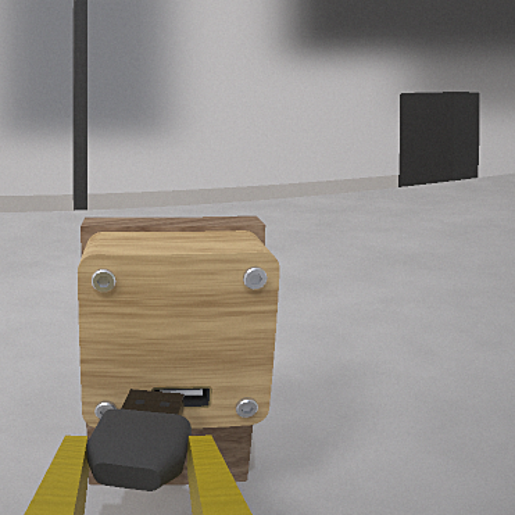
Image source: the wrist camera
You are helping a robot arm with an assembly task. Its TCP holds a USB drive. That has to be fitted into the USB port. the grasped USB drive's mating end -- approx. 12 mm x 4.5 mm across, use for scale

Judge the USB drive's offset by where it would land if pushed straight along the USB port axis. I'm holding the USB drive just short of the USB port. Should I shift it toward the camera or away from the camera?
I should shift it away from the camera.
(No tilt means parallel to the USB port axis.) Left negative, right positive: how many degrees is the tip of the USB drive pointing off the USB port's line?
12°
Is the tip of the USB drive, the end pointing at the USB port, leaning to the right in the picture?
Yes
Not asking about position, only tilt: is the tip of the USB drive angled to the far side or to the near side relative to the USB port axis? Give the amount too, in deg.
2 deg to the far side
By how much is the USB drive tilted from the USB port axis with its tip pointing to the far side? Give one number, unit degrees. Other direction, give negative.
+2
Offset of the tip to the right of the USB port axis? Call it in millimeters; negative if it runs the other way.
-5.4
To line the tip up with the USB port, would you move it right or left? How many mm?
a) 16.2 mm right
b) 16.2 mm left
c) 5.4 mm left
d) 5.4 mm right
d
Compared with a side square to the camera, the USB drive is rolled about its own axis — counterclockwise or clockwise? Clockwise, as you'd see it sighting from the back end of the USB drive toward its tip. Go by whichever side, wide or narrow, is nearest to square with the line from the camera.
Counterclockwise
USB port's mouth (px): (181, 397)
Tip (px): (157, 399)
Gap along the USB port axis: 1.4 mm
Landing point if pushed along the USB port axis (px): (156, 396)
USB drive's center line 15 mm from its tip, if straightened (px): (159, 436)
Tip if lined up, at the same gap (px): (181, 400)
